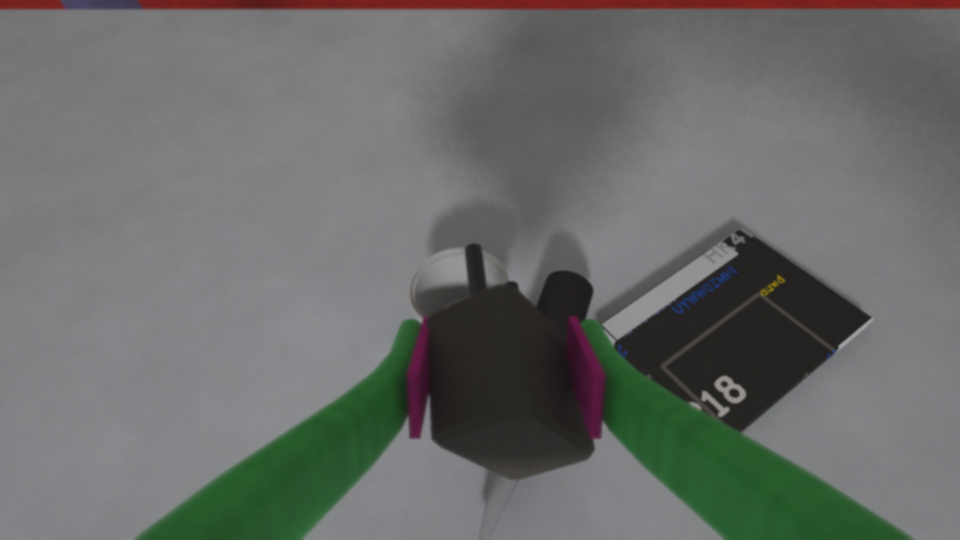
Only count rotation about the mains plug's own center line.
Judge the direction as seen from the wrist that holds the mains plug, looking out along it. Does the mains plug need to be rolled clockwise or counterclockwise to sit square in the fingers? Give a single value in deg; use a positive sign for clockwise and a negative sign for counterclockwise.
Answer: 31
